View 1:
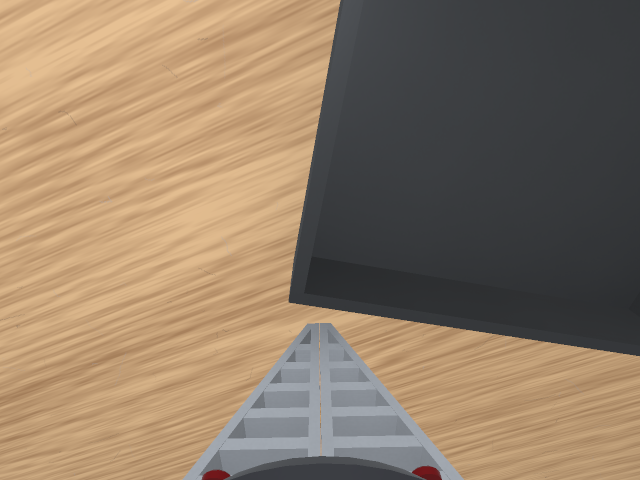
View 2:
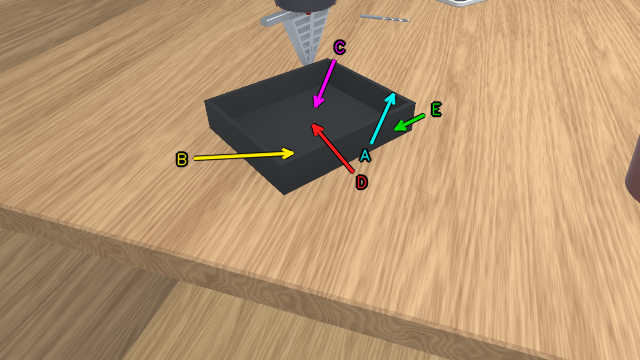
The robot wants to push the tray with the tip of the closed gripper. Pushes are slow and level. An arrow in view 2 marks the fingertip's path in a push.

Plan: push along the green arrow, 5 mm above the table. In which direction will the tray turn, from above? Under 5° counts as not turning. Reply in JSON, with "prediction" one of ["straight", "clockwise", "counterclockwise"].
{"prediction": "clockwise"}
